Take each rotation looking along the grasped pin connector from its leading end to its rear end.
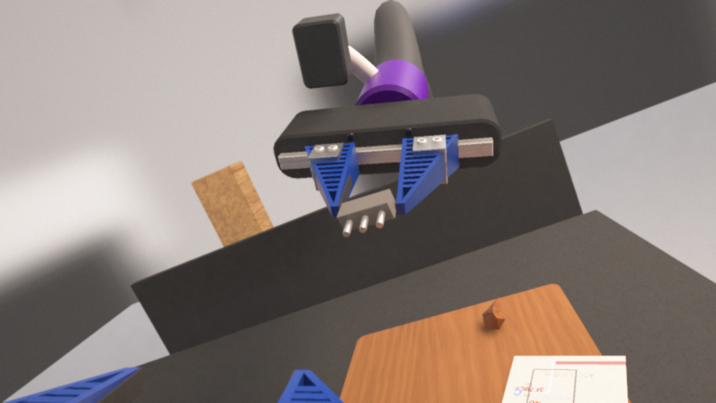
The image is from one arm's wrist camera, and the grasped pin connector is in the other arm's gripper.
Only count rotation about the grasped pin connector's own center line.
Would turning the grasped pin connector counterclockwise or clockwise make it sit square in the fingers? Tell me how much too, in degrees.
Clockwise, 16°
